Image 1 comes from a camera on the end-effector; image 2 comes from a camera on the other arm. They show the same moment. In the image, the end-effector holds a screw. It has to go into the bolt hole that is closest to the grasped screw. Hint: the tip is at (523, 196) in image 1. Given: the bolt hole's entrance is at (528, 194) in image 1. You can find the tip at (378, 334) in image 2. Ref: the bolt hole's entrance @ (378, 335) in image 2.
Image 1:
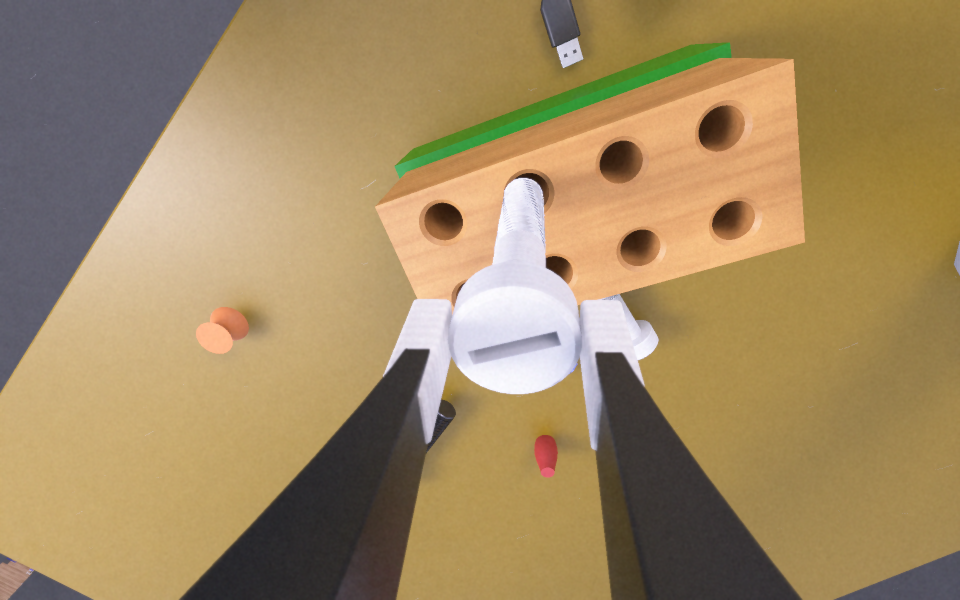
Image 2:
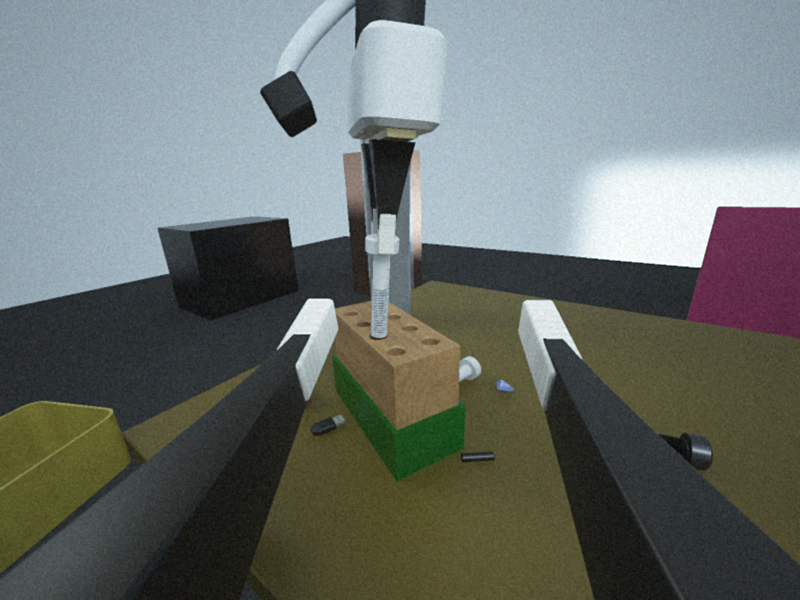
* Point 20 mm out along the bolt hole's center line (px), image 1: (530, 208)
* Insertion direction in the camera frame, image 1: [0.06, -0.46, 0.89]
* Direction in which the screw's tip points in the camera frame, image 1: [0.10, -0.53, 0.84]
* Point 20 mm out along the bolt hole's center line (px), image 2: (377, 317)
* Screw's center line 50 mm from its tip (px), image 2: (380, 287)
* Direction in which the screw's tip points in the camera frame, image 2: [-0.05, 0.93, 0.36]
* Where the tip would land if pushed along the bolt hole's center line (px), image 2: (379, 336)
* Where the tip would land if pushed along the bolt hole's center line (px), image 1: (523, 195)
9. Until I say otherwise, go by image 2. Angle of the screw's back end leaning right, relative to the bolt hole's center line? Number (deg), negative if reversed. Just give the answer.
5
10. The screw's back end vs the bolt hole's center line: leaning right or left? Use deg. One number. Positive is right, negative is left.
5
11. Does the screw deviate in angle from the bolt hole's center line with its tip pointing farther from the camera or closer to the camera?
Farther
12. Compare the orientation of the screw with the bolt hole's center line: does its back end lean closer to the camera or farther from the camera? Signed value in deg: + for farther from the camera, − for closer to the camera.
-2
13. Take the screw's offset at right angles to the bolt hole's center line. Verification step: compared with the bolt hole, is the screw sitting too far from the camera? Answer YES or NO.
NO
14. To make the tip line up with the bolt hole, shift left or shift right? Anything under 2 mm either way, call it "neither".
neither
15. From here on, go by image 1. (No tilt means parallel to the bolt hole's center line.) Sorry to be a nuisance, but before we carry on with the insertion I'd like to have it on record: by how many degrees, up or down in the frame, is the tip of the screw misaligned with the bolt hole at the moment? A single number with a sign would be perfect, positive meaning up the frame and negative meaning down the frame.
+5°
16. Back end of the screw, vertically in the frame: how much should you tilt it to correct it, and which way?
5°, up
